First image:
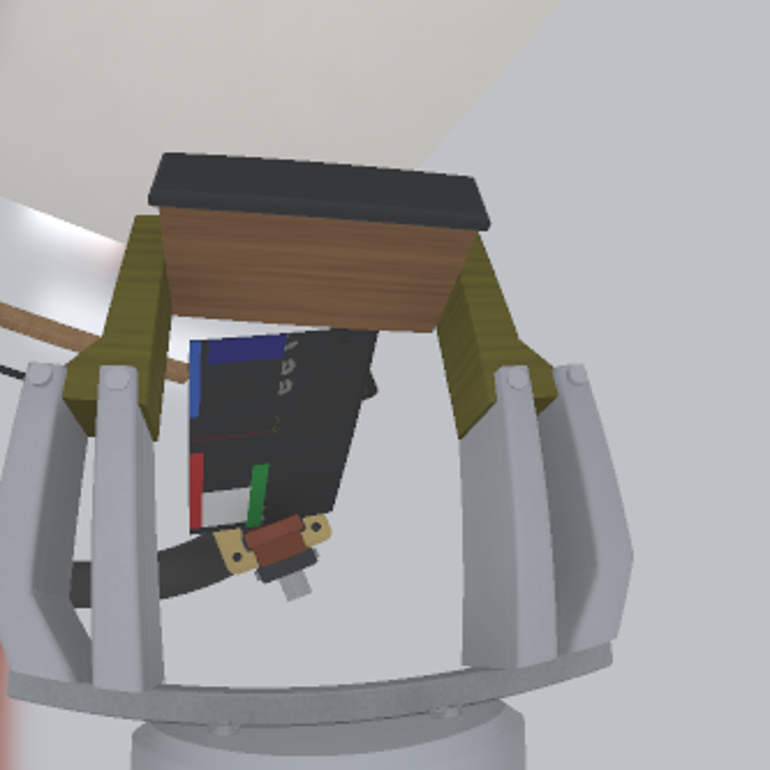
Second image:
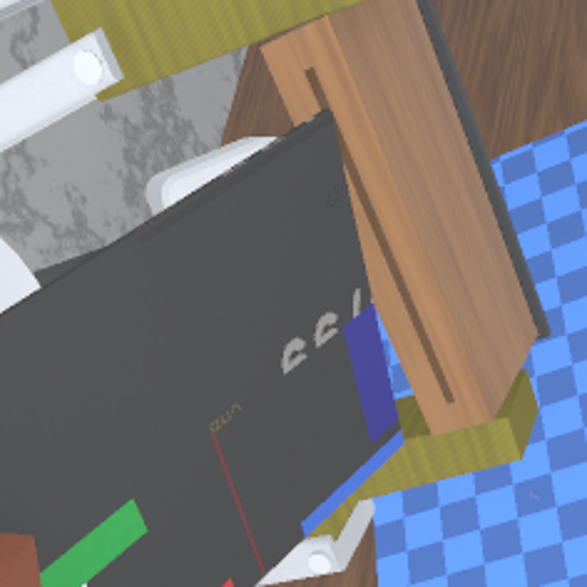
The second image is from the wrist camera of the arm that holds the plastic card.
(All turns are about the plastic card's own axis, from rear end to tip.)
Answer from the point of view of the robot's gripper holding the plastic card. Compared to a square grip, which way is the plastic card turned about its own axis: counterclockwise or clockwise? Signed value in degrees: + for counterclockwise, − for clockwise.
14.4

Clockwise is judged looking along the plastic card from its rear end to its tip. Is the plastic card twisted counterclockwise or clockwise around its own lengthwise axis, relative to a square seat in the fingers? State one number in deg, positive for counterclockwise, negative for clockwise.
14.4

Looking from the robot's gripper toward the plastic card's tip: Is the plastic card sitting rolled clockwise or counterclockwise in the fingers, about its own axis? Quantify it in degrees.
14.4° counterclockwise

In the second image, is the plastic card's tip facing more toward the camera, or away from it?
away

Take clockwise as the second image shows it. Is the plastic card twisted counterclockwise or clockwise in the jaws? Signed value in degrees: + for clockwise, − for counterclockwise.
-14.4
